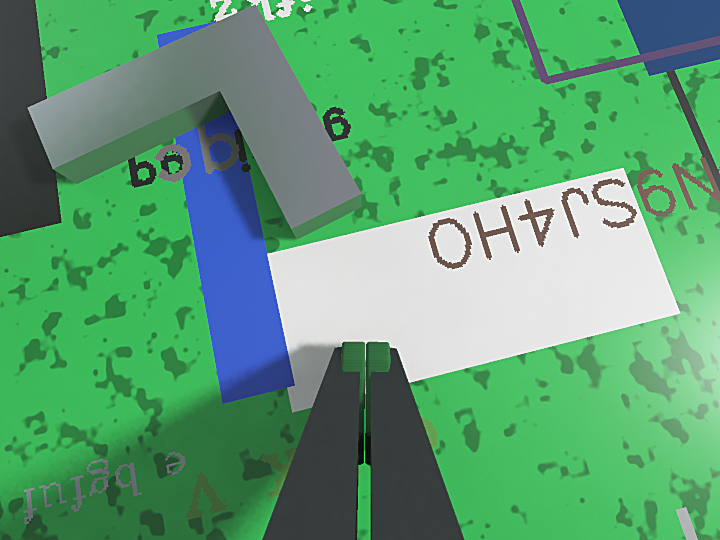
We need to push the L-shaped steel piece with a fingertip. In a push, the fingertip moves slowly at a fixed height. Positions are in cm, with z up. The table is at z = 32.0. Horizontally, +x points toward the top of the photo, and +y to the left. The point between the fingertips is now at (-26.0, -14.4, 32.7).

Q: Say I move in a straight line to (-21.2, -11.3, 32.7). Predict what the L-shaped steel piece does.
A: It slides along with almost no turn.

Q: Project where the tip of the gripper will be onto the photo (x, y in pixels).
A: (268, 201)

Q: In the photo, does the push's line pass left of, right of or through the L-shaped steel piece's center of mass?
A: Through it
